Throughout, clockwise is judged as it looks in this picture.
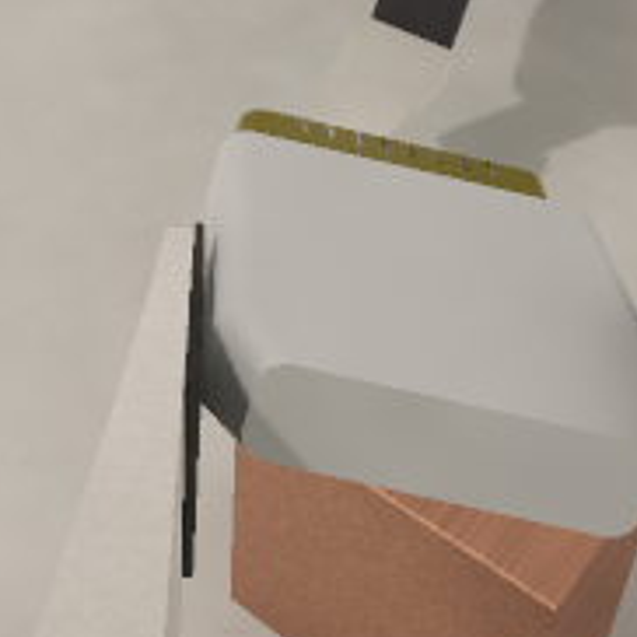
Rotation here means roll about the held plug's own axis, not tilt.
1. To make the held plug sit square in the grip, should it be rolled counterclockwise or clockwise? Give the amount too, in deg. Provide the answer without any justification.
Counterclockwise, 13°
